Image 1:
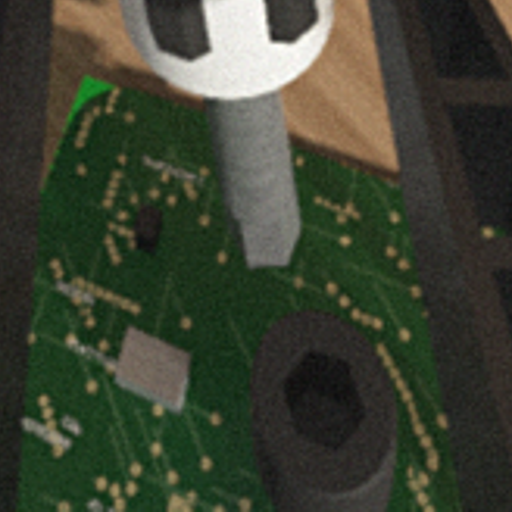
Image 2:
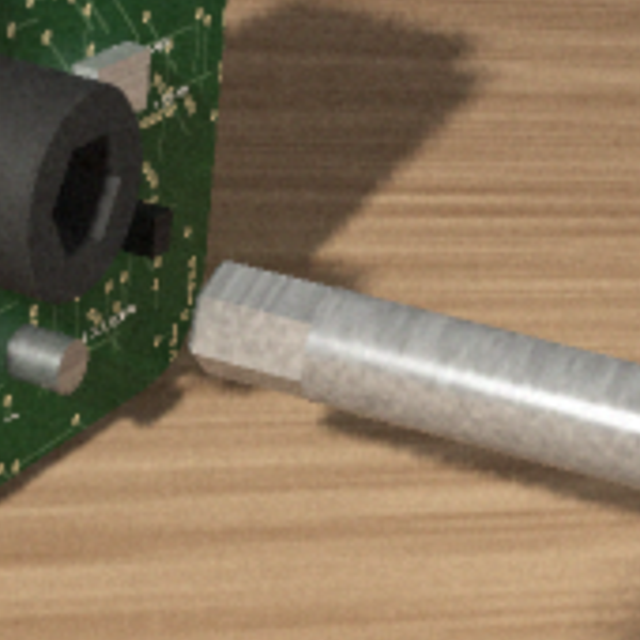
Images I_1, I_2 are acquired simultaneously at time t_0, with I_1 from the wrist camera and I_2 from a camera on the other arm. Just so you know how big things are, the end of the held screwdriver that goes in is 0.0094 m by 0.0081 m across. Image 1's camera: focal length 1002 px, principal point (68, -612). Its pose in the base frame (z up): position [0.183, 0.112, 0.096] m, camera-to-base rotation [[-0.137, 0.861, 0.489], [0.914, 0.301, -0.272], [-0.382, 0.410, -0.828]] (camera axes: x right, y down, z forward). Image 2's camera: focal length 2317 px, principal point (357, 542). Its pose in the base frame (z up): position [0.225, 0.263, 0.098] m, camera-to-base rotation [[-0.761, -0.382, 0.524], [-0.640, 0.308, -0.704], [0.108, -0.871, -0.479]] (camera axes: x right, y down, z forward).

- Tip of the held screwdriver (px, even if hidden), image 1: (264, 231)
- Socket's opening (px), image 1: (322, 396)
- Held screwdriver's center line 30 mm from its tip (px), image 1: (240, 80)
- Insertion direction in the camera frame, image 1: [0.09, 0.91, 0.41]
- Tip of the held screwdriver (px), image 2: (209, 315)
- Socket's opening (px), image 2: (87, 196)
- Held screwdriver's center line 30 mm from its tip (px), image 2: (564, 407)
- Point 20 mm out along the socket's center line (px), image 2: (322, 263)
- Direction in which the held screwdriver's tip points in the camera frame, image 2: [-0.93, -0.26, 0.26]
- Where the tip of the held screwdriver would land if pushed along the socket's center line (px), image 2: (140, 294)
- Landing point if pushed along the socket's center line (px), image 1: (265, 258)
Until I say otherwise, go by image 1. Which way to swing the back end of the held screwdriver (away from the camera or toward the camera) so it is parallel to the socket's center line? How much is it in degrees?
Toward, 1.0°
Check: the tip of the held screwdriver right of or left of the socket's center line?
Left
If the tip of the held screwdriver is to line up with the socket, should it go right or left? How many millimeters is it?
Right, 7.0 mm
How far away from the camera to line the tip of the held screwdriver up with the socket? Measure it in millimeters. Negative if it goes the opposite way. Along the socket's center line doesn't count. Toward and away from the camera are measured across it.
-12.9
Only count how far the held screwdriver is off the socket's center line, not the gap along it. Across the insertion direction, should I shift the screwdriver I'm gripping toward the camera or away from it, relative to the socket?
I should shift it toward the camera.
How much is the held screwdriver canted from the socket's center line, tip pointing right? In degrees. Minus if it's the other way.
4.7
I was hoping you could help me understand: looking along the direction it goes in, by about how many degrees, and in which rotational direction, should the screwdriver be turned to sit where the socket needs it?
18.3° clockwise
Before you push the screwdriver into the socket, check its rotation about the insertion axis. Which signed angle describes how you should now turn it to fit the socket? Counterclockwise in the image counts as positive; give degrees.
-18.3°
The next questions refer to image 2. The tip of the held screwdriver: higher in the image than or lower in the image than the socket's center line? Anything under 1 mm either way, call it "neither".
Lower
